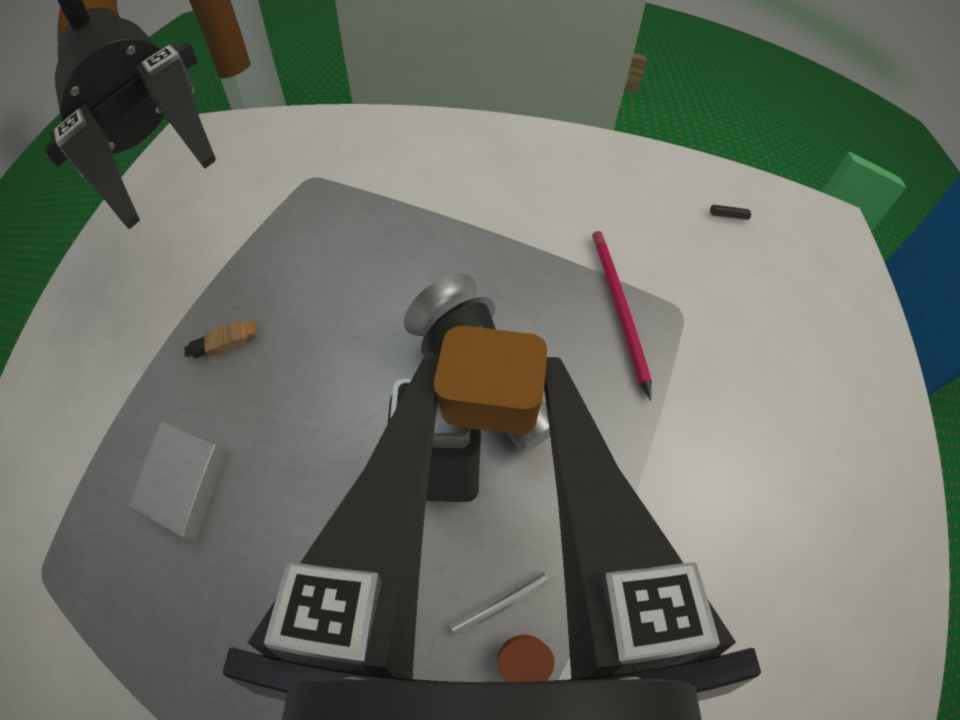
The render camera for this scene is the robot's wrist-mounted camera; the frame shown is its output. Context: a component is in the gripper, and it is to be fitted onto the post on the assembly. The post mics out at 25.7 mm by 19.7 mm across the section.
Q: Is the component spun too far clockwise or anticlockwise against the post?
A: clockwise
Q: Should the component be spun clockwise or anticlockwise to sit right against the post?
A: anticlockwise
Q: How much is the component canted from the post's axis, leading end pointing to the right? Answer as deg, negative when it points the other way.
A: 2
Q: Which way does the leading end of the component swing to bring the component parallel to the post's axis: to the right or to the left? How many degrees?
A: 2° left
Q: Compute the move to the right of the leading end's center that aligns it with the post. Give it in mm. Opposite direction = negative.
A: -20
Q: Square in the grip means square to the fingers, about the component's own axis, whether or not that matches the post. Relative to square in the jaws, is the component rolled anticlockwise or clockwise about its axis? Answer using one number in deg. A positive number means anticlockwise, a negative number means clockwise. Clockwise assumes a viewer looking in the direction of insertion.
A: -8
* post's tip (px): [430, 407]
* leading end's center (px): [491, 396]
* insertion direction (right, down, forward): [-0.04, 0.48, 0.88]
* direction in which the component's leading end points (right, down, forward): [0.00, 0.52, 0.86]
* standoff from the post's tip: 4 mm
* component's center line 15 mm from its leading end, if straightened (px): [493, 375]
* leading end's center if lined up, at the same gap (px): [429, 402]
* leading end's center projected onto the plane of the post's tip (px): [491, 401]
